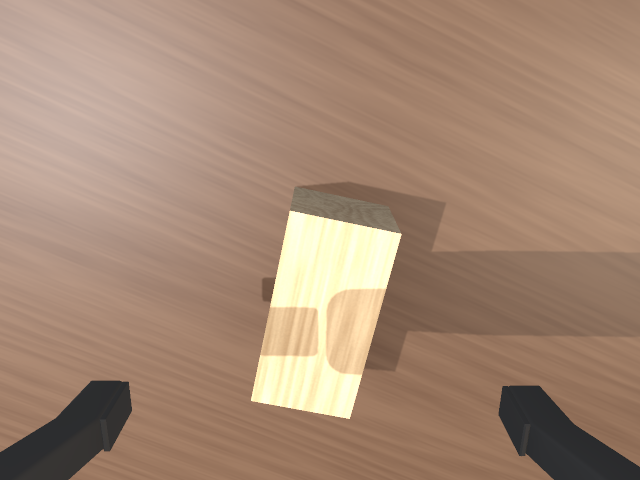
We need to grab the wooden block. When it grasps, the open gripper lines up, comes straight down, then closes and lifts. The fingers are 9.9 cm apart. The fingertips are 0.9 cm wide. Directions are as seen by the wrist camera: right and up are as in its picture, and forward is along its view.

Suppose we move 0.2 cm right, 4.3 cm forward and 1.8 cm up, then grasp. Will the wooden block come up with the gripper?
Yes.

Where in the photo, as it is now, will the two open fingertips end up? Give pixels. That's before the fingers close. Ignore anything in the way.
[181, 306] and [463, 309]

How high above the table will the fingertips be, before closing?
2.4 cm
